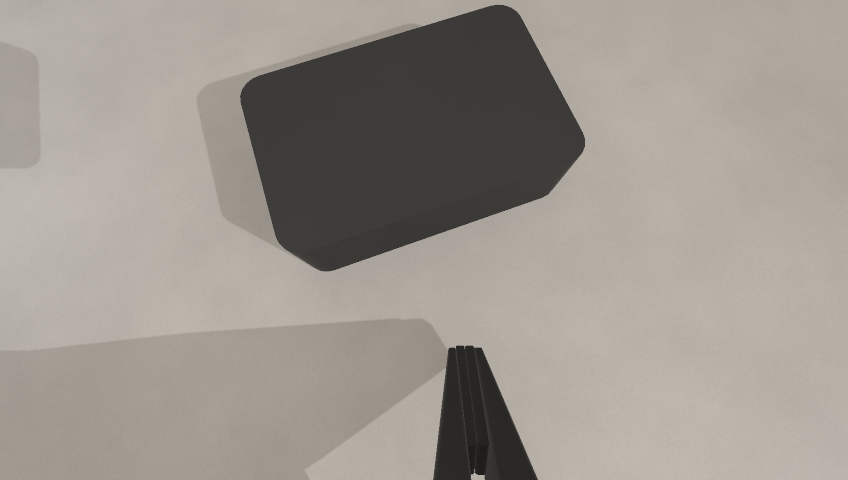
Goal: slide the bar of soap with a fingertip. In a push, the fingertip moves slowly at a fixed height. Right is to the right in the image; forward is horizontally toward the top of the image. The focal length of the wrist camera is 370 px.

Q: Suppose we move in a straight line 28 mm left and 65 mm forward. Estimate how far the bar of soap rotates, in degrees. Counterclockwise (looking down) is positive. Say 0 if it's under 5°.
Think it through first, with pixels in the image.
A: The push goes from (463, 359) to (376, 156).
In the image, it goes mostly up.
The center of mass is at (410, 140). Projected to the push's height, it's at (411, 146).
The push's line passes left of the center of mass.
Pushing up, left of the center of mass, turns it clockwise.
Answer: -25

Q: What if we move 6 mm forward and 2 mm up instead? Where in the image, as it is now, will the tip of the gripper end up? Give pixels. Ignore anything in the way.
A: (463, 335)

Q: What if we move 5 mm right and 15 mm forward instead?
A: (478, 306)
